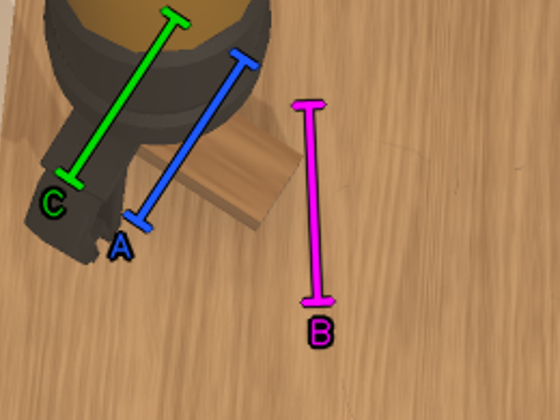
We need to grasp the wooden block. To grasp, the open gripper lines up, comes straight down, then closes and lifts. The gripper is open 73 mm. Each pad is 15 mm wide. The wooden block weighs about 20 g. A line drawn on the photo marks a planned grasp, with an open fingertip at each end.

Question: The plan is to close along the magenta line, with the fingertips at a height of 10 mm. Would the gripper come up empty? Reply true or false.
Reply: true
